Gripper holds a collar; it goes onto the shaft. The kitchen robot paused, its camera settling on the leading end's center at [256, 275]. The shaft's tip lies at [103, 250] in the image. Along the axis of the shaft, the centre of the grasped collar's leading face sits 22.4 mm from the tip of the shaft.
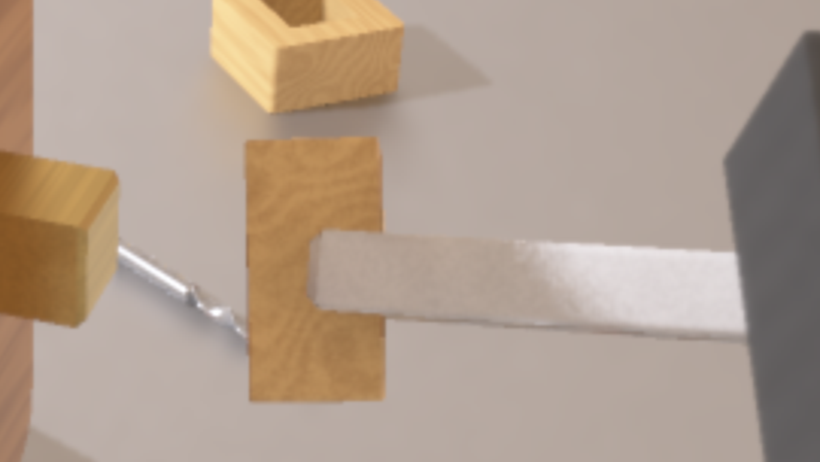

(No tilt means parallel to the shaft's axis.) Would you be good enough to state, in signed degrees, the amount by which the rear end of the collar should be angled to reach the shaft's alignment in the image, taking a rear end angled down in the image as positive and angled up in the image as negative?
+12°
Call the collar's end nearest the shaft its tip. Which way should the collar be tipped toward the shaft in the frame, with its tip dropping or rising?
rising
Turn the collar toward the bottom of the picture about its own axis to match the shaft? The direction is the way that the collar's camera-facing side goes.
Yes
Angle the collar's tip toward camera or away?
away
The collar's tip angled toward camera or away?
toward
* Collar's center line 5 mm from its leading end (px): [292, 274]
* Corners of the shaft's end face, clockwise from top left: [119, 181], [117, 268], [86, 319], [87, 230]
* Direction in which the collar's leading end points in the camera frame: [-0.99, 0.02, 0.15]
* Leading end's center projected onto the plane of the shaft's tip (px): [104, 247]
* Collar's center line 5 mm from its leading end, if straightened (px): [291, 281]
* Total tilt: 13°
